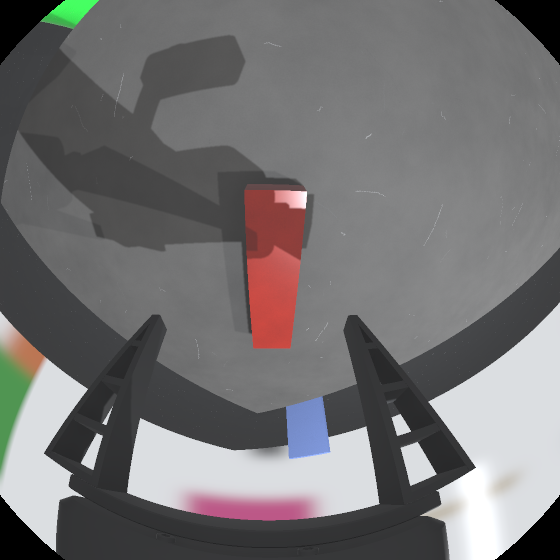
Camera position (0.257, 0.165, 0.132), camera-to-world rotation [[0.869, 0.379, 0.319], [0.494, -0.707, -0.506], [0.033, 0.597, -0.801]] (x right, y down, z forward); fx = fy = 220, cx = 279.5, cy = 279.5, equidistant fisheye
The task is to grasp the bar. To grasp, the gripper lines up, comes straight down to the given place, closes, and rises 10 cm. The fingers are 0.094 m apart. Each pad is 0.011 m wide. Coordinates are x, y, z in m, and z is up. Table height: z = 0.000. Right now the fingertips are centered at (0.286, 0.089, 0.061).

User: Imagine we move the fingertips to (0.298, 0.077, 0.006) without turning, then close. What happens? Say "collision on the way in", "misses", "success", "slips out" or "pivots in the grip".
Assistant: success

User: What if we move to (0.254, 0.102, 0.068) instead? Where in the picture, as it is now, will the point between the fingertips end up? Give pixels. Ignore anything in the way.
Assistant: (190, 293)

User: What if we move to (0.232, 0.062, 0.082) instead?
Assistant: (125, 348)
